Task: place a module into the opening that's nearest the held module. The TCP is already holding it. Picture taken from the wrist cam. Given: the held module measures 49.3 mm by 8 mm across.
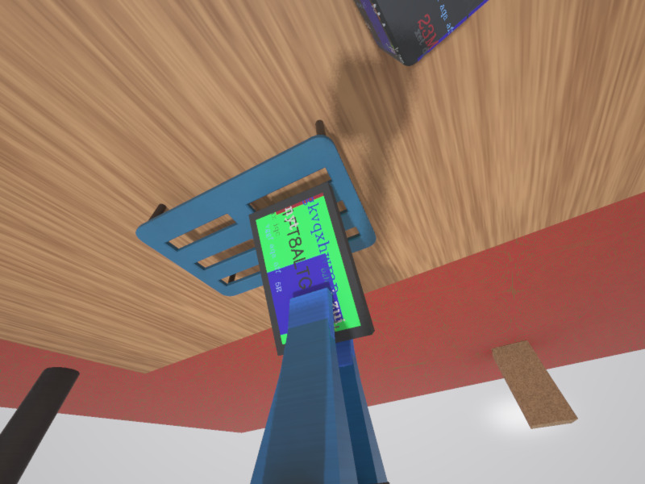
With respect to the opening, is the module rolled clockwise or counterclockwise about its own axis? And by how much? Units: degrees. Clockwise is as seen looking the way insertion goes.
0.0°
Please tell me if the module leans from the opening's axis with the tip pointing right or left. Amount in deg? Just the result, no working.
16.0° left
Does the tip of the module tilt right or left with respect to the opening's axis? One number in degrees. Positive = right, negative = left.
-16.0
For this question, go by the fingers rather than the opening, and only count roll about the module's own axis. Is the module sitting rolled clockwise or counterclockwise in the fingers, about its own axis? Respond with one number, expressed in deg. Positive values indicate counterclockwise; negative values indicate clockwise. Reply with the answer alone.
-0.7
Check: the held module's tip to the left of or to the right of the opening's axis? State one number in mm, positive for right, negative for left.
0.6
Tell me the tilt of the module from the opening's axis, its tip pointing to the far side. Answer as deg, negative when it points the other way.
-28.6
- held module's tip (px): (289, 200)
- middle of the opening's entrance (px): (288, 194)
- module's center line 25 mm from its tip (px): (299, 243)
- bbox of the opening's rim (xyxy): [246, 168, 332, 216]
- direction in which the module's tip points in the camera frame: [-0.26, -0.94, 0.22]
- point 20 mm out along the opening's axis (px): (287, 216)
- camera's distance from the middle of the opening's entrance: 14.4 cm
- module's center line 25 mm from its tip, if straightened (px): (287, 231)
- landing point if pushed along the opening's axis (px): (289, 195)
